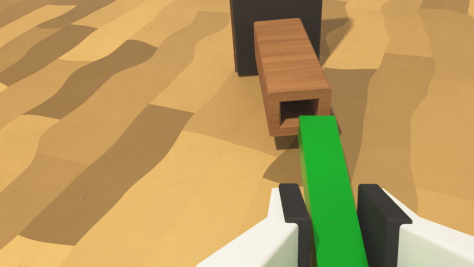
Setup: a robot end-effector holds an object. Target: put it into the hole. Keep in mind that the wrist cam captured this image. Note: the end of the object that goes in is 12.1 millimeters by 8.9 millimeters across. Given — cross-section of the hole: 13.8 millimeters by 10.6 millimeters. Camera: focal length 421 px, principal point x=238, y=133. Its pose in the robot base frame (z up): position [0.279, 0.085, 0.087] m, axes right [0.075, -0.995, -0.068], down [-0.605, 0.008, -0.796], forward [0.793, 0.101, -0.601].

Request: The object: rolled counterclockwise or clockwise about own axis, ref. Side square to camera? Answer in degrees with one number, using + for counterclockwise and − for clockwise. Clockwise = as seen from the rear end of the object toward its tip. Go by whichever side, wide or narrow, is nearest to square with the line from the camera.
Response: -12

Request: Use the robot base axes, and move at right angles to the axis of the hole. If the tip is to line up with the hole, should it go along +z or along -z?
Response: +z

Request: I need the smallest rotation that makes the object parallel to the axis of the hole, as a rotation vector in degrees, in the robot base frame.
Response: [-1, 4, 5]

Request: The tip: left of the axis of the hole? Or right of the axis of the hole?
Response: right

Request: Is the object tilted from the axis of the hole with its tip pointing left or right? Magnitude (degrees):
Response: right, 6 degrees

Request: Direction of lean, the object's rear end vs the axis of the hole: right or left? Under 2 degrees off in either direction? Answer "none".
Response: left

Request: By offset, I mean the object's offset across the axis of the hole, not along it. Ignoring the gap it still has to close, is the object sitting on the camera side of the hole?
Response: No

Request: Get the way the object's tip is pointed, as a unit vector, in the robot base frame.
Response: [1.00, 0.04, 0.07]

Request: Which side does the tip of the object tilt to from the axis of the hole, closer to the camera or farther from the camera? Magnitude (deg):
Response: closer, 3 degrees

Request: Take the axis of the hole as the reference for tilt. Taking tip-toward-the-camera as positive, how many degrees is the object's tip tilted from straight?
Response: 3 degrees

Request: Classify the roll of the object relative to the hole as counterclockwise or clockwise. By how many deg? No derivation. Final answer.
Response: clockwise, 2 degrees
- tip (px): x=315, y=125
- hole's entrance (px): x=299, y=113
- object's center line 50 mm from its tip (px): x=336, y=250
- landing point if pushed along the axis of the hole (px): x=311, y=114
